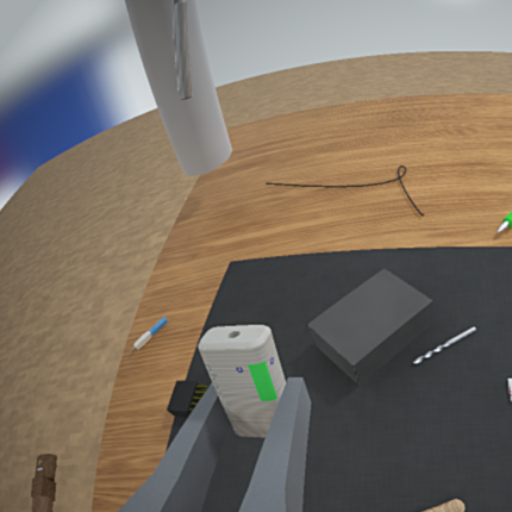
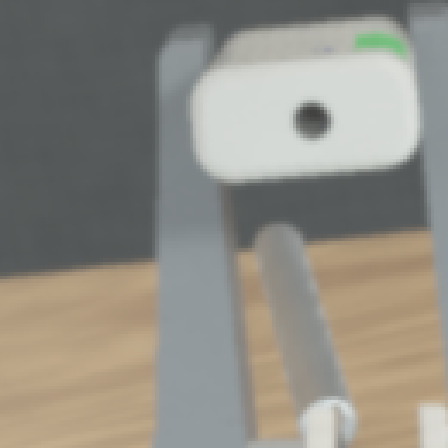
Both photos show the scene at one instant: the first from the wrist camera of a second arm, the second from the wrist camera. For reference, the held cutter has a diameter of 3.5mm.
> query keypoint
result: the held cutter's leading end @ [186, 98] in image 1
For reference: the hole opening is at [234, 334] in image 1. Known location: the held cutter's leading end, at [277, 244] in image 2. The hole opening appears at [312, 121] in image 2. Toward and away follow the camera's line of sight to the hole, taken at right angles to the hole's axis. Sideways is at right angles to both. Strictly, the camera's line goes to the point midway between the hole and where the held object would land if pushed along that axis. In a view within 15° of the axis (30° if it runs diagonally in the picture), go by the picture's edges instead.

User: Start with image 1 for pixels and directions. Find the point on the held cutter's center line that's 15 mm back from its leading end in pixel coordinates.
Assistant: [181, 42]
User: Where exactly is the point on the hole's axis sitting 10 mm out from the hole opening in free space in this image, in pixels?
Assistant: [224, 305]
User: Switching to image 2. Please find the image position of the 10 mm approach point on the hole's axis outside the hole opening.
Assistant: [308, 136]
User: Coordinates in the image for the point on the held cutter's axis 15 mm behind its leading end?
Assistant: [305, 345]
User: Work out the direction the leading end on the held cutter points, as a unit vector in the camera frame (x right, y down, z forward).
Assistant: [-0.12, -0.25, 0.96]
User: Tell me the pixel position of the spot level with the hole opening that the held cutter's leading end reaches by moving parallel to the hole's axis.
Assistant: [312, 108]
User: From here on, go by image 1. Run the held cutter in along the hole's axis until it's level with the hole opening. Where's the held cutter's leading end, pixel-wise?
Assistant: [236, 332]
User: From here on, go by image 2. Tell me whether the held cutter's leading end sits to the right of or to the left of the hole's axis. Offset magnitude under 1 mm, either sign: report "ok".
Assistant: ok
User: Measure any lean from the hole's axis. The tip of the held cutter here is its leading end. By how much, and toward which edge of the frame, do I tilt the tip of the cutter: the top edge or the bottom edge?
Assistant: 14° toward the bottom edge
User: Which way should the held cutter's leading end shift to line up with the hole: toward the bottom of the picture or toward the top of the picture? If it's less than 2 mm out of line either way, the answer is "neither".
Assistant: neither
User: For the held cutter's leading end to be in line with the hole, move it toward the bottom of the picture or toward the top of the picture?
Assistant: Down
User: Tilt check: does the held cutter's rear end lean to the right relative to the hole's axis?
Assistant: Yes
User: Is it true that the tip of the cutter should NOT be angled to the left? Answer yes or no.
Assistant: yes
